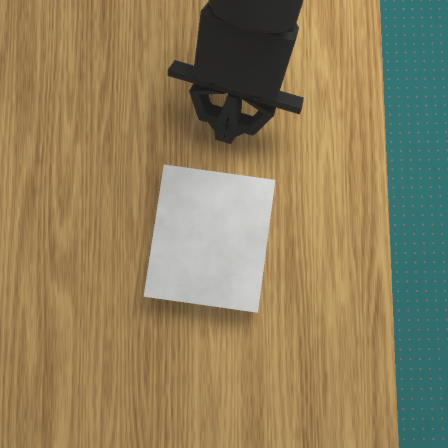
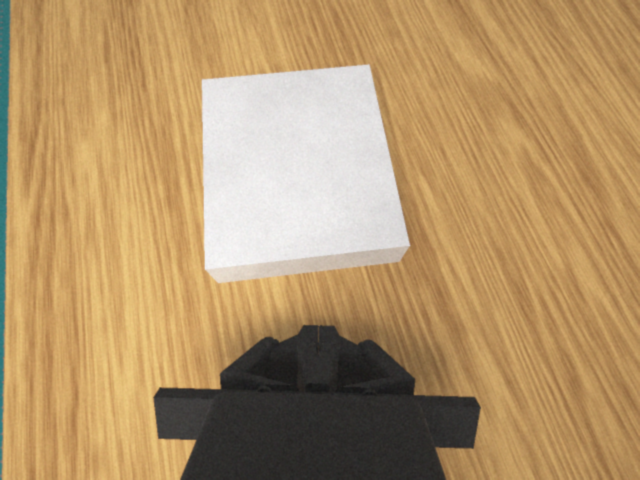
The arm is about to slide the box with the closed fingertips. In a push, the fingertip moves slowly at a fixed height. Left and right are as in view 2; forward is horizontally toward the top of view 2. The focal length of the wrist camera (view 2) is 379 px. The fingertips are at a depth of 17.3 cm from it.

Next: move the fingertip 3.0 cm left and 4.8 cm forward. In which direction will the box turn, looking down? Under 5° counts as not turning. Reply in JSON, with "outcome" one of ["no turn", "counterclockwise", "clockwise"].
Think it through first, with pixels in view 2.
The push goes from [318, 341] to [259, 244].
In view 2, it goes mostly up.
The center of mass is at [297, 168]. Projected to the push's height, it's at [298, 172].
The push's line passes left of the center of mass.
Pushing up, left of the center of mass, turns it clockwise.
Answer: {"outcome": "clockwise"}
